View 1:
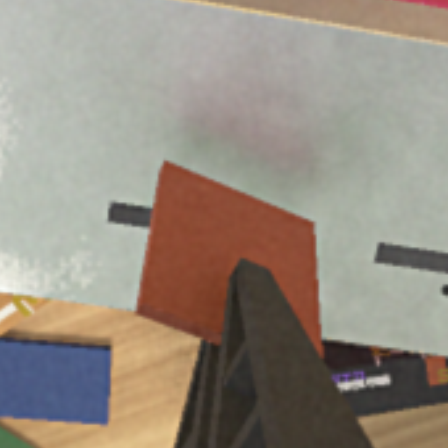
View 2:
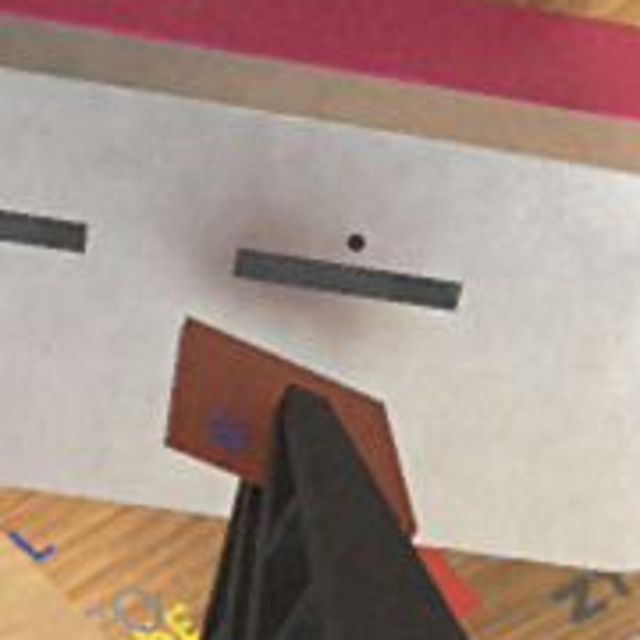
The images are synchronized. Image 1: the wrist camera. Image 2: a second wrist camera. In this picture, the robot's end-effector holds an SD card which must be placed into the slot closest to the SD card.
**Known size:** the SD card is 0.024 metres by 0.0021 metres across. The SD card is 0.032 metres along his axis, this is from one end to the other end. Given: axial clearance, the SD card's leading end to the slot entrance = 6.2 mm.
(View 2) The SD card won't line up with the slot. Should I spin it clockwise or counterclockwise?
Spin it 16° counterclockwise.

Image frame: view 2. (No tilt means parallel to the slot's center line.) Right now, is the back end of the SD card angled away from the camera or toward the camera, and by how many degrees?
Toward the camera, 8 degrees

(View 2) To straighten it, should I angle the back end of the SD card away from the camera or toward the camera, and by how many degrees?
Away from the camera, 8 degrees

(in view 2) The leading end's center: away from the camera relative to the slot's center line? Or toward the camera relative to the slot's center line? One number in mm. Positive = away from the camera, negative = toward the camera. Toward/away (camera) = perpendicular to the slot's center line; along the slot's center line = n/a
7

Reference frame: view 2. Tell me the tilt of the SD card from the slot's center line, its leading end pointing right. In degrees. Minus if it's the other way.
-2

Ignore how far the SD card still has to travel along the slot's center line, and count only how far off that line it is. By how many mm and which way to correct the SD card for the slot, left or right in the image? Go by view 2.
8 mm right

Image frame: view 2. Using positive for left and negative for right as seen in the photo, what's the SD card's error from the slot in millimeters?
+8 mm
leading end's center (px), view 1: (238, 196)
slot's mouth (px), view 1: (190, 224)
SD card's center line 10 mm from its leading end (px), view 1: (236, 236)
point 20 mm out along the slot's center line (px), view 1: (185, 290)
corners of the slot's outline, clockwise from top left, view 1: (109, 201), (274, 226), (270, 246), (107, 222)
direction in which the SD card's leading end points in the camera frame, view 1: [0.03, -0.61, 0.80]
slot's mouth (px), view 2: (348, 280)
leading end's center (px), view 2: (283, 366)
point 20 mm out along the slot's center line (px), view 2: (356, 363)
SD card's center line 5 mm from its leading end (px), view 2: (284, 382)
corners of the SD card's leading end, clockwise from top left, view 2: (187, 314), (384, 401), (375, 417), (179, 331)
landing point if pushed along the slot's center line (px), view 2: (283, 341)
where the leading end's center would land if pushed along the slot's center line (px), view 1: (238, 178)

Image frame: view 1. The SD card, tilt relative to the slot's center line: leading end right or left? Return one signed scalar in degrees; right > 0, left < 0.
1
